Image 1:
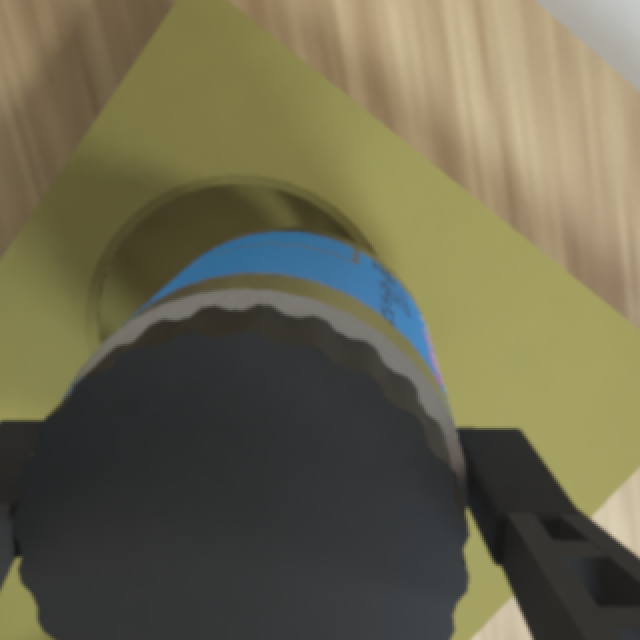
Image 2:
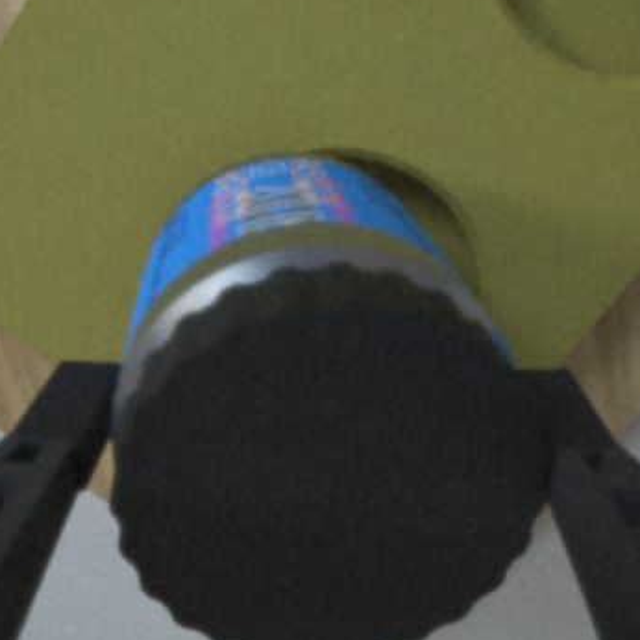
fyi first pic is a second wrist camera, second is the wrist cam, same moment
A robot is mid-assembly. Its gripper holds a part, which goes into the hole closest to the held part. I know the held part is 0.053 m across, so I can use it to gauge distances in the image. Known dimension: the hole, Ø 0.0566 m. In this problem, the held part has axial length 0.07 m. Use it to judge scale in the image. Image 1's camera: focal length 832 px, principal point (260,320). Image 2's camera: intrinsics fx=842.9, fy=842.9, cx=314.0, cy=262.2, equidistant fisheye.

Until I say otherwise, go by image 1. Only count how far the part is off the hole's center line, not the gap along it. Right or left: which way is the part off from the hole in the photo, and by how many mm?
Right, 10 mm

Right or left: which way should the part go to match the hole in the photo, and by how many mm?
Left, 10 mm

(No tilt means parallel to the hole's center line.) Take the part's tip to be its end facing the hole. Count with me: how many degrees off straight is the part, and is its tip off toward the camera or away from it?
2 degrees, away from the camera.

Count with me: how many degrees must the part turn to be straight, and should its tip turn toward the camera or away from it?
2 degrees, toward the camera.

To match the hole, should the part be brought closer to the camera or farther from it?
Closer

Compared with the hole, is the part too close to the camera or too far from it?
Too far

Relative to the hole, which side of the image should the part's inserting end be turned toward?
Left

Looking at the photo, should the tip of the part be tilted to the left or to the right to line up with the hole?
To the left.
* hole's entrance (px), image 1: (239,330)
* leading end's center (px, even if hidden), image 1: (289,364)
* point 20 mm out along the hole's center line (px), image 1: (236,364)
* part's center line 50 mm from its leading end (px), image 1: (256,477)
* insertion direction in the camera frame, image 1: [0.01, -0.29, 0.96]
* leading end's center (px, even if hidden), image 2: (287,289)
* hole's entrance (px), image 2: (338,301)
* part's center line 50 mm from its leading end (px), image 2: (317,424)
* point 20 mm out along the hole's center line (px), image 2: (340,339)
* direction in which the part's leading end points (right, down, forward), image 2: [-0.11, -0.32, 0.94]
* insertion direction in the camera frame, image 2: [0.01, -0.29, 0.96]
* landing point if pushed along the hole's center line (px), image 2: (288,278)
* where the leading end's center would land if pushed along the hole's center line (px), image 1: (288,353)

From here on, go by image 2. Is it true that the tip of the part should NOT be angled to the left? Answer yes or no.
yes

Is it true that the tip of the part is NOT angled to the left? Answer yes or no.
no
